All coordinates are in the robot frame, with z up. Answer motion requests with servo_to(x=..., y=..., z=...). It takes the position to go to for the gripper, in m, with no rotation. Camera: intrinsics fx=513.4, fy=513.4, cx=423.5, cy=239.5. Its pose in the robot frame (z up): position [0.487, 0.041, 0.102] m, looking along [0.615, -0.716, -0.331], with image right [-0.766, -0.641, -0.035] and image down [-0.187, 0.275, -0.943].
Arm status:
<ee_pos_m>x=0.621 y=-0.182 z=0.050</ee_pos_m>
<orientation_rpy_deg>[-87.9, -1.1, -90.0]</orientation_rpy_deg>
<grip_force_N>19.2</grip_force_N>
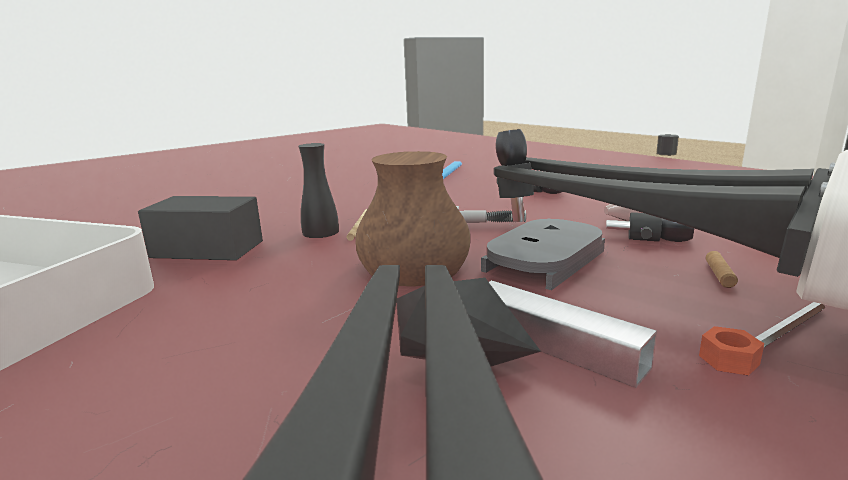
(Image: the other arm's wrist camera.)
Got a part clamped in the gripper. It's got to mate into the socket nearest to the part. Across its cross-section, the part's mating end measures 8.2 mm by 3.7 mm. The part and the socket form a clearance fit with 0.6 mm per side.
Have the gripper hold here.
servo_to(x=0.621, y=-0.182, z=0.050)
